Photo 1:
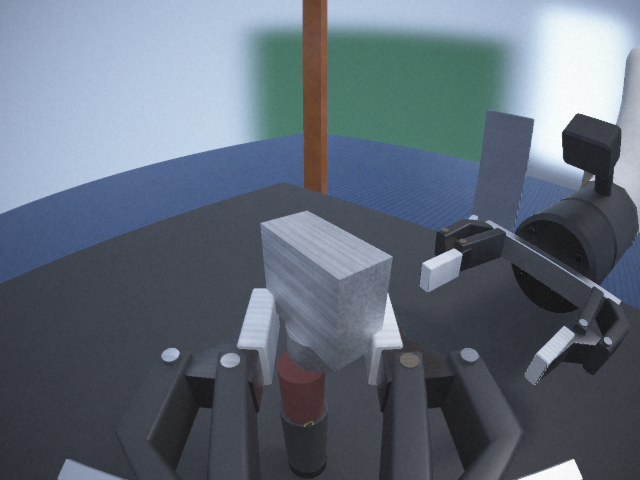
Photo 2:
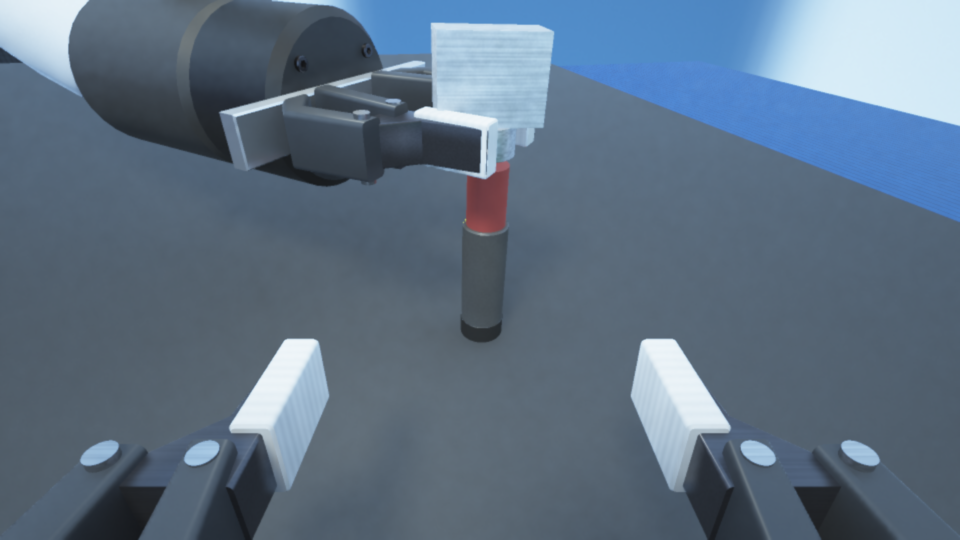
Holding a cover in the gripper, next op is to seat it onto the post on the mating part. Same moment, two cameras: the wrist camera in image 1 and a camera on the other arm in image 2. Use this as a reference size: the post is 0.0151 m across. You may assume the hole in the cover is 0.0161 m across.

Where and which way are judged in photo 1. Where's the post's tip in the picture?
(300, 365)

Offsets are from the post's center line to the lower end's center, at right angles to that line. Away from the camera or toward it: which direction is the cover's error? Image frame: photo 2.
Toward the camera.

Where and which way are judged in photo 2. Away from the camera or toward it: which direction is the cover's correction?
Away from the camera.

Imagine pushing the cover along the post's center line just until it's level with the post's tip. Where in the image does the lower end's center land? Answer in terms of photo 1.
(319, 362)

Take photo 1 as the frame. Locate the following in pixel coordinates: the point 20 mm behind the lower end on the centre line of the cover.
(319, 297)

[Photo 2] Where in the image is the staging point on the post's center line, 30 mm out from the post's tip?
(492, 73)

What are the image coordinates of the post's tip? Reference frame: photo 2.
(488, 164)

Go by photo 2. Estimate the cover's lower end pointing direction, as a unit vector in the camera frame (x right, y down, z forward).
[-0.04, 0.83, 0.56]

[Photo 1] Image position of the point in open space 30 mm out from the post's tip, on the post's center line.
(296, 288)

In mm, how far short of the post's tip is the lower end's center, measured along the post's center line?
6.1 mm

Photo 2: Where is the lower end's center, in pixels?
(485, 153)

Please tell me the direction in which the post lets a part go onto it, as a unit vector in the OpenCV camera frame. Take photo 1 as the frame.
[0.00, 0.89, 0.45]

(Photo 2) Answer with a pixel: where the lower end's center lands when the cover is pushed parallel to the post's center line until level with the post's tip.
(484, 170)

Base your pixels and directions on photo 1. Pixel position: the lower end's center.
(319, 349)
